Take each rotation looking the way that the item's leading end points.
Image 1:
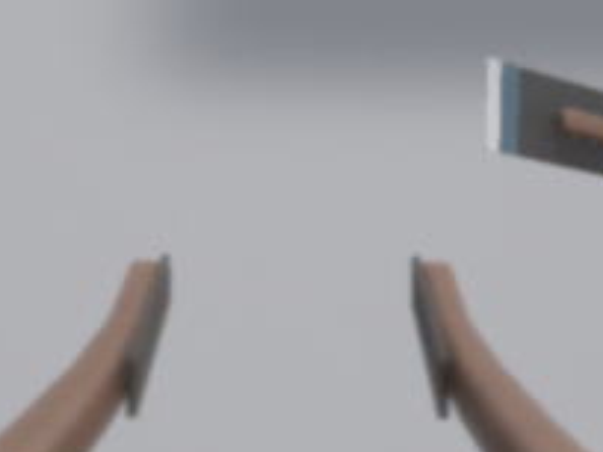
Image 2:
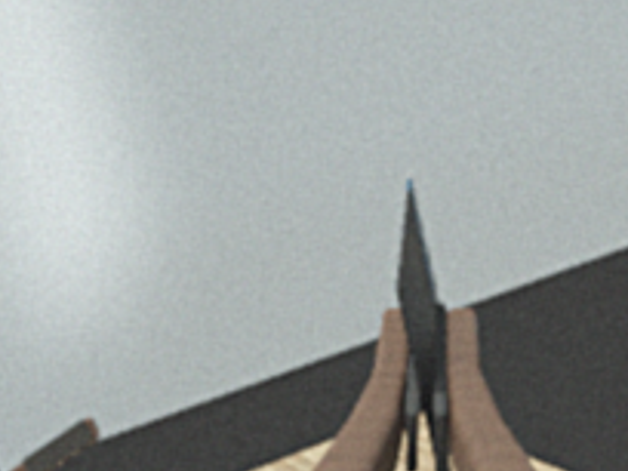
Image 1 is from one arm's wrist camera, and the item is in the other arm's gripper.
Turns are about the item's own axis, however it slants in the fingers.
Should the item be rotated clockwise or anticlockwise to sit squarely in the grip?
Clockwise
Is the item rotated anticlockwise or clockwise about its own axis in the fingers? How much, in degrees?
Anticlockwise, 12°
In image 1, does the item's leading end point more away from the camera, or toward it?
Toward
